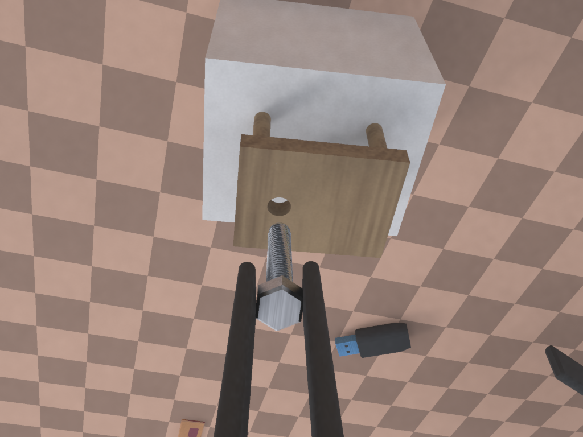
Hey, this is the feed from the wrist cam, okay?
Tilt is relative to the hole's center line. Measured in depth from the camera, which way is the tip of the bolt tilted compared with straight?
Away from the camera
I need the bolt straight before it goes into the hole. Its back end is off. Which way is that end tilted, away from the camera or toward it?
Toward the camera.
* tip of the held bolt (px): (279, 232)
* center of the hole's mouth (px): (279, 206)
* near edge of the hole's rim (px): (279, 197)
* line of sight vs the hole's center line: 39 degrees
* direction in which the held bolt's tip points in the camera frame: [-0.03, -0.38, 0.93]
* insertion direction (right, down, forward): [-0.01, -0.65, 0.76]
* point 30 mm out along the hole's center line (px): (278, 285)
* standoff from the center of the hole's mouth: 10.8 mm
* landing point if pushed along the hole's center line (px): (279, 206)
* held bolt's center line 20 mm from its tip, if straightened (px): (278, 288)
